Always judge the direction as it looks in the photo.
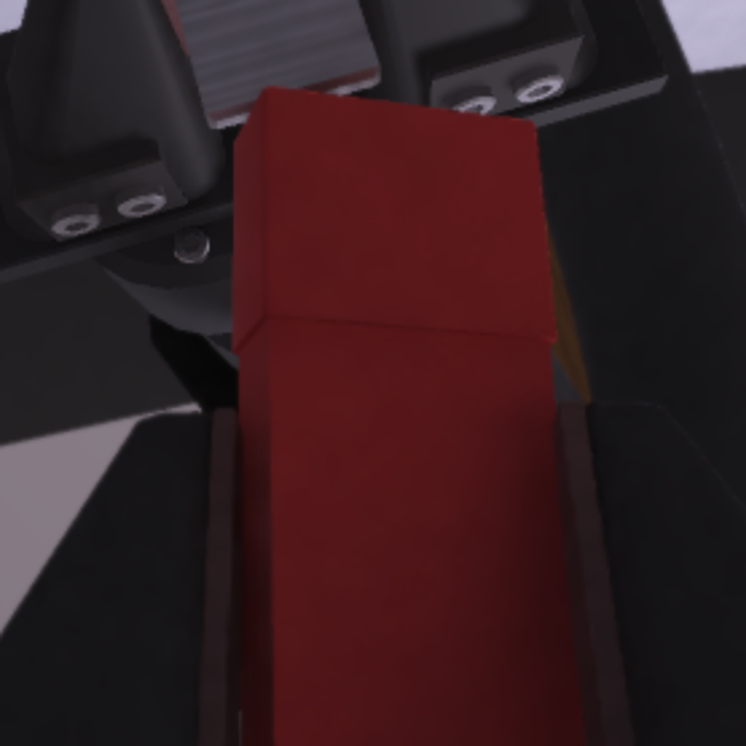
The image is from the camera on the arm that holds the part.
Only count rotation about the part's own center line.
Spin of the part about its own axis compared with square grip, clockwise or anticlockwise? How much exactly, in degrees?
Clockwise, 21°

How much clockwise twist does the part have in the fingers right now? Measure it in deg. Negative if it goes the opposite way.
21
